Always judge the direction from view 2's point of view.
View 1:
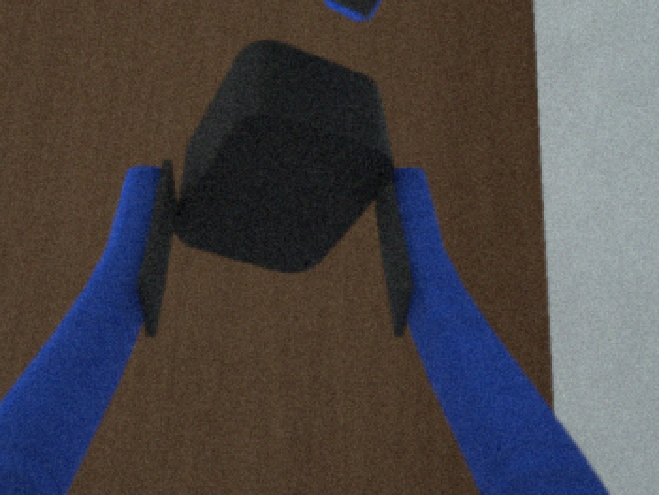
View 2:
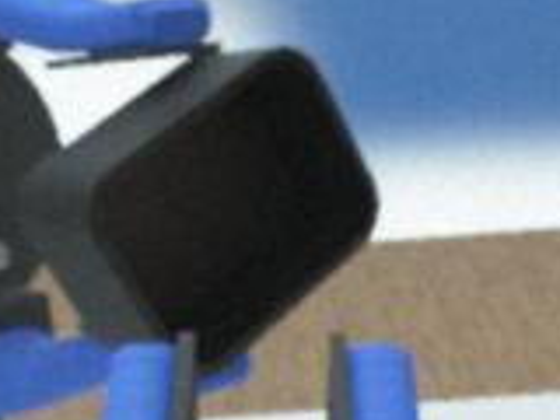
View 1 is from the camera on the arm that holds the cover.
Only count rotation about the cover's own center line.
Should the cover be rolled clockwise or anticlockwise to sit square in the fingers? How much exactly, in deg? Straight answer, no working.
25 degrees clockwise
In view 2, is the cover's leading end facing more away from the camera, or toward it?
toward
